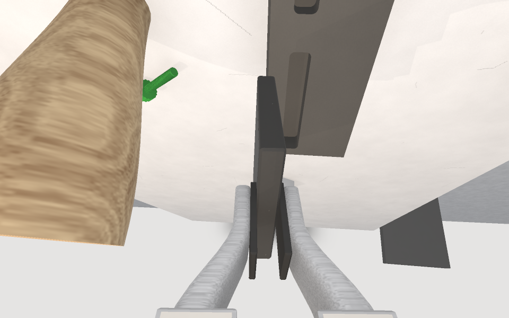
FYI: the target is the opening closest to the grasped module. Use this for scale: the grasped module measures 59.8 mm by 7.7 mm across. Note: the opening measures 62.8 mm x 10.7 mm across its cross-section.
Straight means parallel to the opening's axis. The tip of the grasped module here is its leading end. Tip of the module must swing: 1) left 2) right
2
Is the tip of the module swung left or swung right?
It's swung left.
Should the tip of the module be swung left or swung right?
It should be swung right.
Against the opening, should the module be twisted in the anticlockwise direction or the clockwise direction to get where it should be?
anticlockwise
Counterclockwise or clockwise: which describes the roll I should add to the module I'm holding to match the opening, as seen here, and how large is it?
Counterclockwise, 2°.
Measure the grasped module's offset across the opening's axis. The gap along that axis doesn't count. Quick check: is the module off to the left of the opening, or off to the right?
It's off to the left.
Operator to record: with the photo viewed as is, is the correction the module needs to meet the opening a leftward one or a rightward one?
Rightward
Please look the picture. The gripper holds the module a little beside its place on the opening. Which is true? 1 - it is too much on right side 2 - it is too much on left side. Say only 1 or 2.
2
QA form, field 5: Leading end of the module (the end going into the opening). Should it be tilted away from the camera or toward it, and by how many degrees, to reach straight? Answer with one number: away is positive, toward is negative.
-4°
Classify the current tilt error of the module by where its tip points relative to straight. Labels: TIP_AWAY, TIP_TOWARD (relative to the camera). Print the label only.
TIP_AWAY
